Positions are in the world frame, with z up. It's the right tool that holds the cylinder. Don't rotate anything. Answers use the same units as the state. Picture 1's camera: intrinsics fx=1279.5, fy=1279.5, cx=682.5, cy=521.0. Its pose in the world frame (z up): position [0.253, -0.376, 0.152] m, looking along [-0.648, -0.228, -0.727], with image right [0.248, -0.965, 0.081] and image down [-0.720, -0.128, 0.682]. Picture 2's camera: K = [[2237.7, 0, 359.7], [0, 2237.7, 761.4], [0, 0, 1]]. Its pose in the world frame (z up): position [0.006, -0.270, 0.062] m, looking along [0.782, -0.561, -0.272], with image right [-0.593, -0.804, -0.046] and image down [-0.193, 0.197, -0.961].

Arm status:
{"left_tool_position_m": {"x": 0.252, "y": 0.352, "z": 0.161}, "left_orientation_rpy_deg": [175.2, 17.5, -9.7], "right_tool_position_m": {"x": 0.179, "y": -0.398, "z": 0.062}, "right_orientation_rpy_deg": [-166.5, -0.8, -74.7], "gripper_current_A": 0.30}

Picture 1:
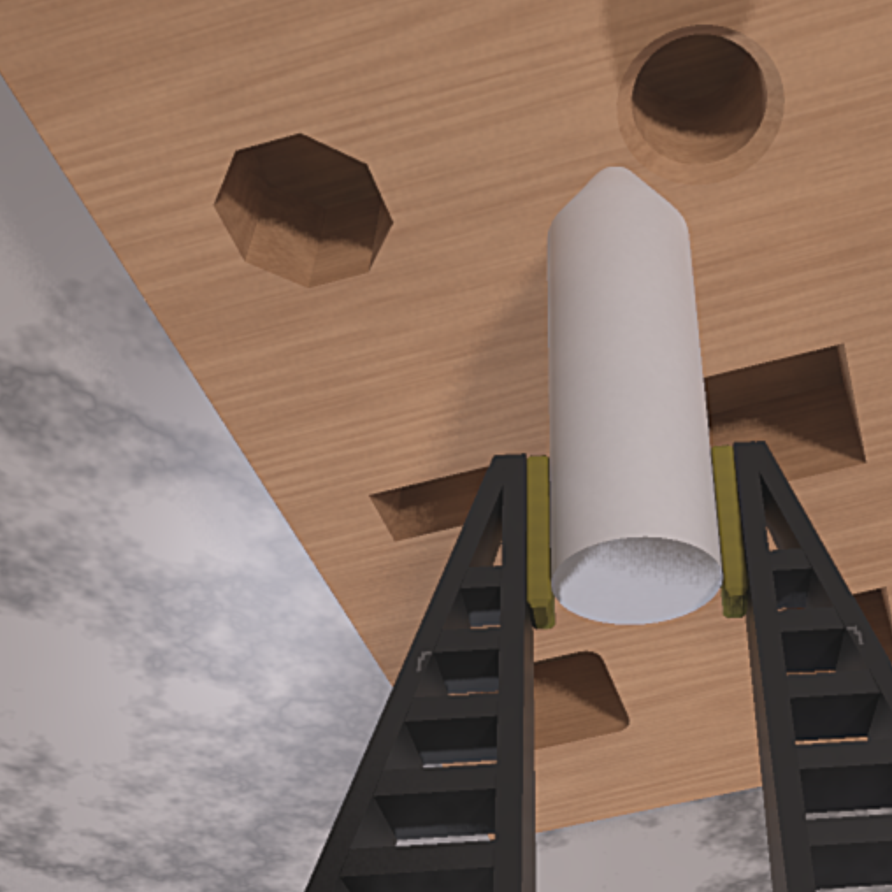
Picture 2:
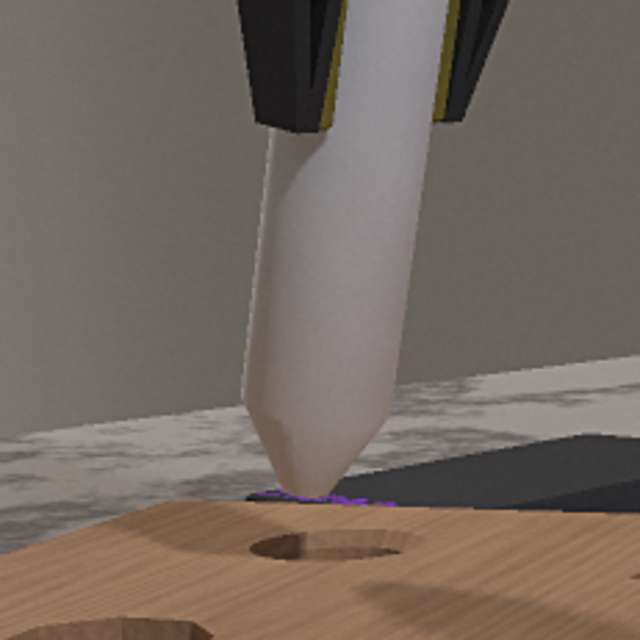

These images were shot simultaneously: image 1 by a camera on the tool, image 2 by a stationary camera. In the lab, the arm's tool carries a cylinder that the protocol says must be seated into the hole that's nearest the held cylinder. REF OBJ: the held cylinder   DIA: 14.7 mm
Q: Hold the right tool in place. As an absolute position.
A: {"x": 0.179, "y": -0.398, "z": 0.062}
